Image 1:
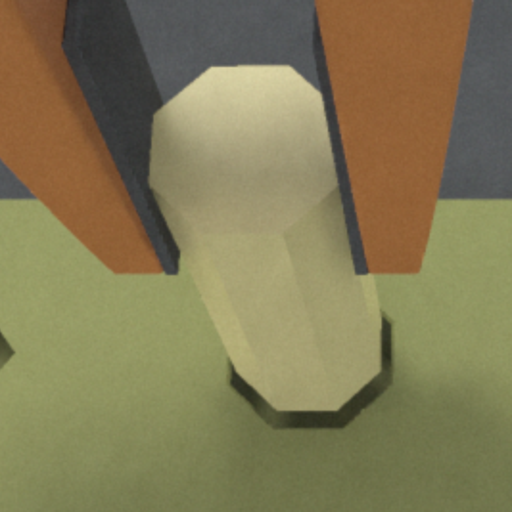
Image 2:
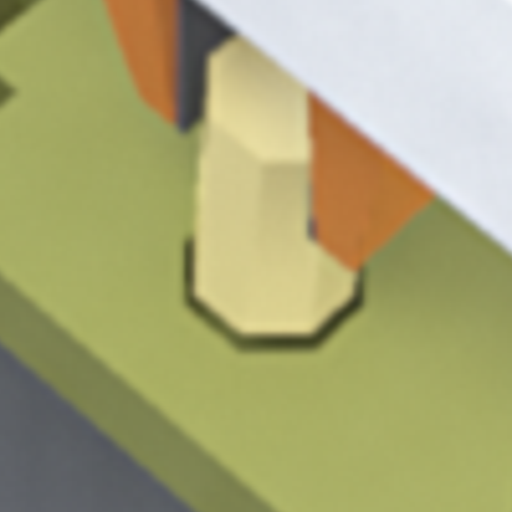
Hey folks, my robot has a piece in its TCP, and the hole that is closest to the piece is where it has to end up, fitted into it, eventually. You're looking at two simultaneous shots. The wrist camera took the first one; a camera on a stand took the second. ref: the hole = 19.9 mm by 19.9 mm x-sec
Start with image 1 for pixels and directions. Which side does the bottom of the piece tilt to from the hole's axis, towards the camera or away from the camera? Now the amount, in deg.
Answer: 0°
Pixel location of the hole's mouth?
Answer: (310, 352)
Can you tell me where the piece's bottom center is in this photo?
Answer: (309, 344)
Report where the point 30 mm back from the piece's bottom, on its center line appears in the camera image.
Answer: (260, 190)
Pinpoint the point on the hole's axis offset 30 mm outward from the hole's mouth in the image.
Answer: (264, 202)
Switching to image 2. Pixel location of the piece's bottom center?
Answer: (273, 265)
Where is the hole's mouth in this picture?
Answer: (273, 272)
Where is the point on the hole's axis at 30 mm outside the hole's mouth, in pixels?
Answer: (290, 128)
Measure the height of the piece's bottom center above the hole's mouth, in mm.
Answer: 1.7 mm
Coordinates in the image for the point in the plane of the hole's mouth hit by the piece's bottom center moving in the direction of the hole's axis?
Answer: (272, 273)
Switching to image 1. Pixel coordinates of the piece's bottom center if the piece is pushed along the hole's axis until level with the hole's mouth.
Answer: (311, 351)
